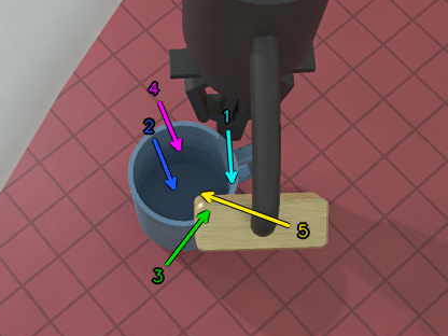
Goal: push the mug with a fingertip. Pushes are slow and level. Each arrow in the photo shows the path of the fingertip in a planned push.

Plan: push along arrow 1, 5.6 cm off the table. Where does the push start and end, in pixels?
From (228, 131) to (232, 181)

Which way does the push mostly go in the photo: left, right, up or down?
down

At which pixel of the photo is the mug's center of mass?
(189, 190)

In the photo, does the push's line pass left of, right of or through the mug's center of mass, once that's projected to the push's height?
Right of it

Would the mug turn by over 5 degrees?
Yes.
